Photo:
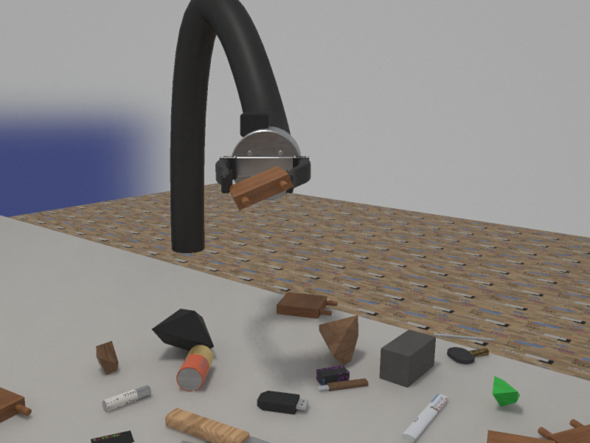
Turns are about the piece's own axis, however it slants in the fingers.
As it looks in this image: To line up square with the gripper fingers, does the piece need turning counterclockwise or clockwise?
Clockwise
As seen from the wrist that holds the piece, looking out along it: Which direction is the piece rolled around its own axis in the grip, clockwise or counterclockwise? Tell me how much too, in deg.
Clockwise, 21°
